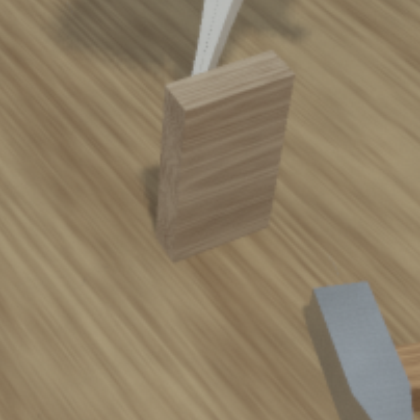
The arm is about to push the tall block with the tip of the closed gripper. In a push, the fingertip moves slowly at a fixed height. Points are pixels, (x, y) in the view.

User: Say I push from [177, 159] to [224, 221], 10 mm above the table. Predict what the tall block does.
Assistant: It slides, and turns clockwise by about 25° (seen from above).
